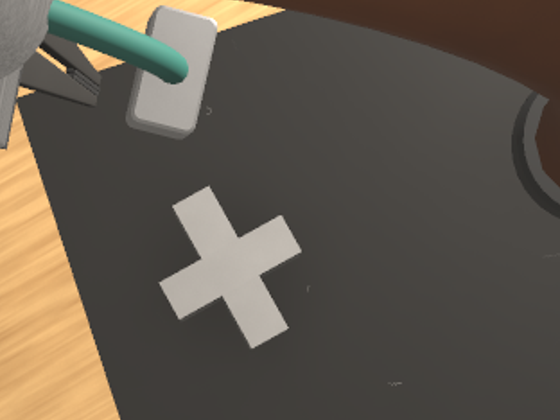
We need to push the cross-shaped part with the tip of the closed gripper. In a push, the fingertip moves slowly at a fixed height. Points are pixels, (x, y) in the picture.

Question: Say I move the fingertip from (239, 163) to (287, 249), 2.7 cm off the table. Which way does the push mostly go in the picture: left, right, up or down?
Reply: down

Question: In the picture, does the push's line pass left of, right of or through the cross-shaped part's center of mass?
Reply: Right of it

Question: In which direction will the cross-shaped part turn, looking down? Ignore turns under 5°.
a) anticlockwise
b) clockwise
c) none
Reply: b
